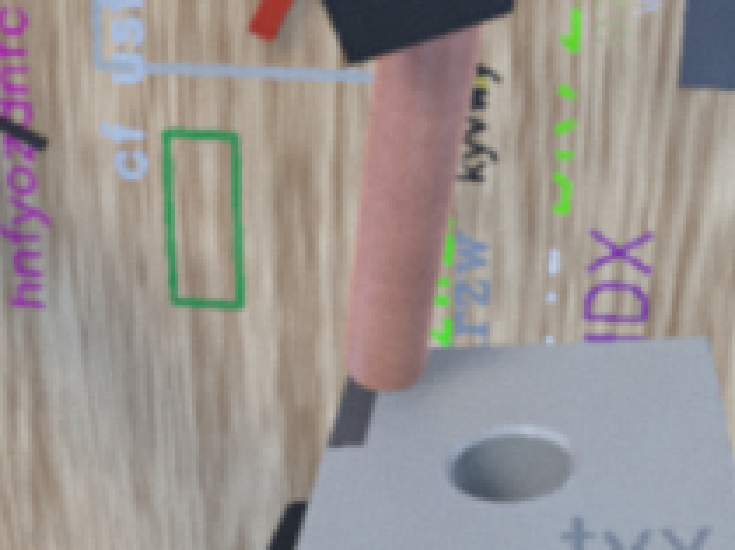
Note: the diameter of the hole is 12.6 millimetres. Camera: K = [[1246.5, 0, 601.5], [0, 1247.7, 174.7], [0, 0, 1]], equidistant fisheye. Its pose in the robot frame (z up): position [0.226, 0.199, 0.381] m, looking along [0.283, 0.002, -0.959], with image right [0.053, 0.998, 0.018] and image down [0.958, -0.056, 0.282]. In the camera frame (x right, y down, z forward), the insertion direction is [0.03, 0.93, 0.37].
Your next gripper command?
Tilt the held workpiece's back end 11 degrees left and 18 degrees away from the camera, pivoting on its tip. Shift the held workpiece 12.6 mm right and 18.5 mm toward the camera. Then push it straight in.

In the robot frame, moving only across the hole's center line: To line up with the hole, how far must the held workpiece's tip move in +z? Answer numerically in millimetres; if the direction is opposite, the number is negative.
+16.4

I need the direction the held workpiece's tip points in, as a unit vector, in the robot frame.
[0.90, -0.25, -0.35]

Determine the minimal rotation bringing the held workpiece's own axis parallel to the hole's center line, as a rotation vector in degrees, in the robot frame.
[1, -16, 13]

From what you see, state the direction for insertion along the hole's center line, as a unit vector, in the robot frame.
[1.00, -0.02, -0.09]

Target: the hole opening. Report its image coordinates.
(511, 462)

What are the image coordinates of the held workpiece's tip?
(384, 360)

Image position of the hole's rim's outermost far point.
(505, 429)

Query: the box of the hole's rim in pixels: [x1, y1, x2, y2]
[451, 429, 572, 498]

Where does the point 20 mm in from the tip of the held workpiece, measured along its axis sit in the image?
(401, 228)

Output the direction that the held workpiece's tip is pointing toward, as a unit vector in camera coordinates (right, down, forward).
[-0.21, 0.78, 0.59]

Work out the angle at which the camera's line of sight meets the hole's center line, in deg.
55 degrees

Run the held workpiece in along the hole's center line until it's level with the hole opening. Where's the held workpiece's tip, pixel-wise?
(387, 383)

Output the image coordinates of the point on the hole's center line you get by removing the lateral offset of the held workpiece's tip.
(509, 437)

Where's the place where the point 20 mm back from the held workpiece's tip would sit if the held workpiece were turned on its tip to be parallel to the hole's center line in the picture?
(364, 198)
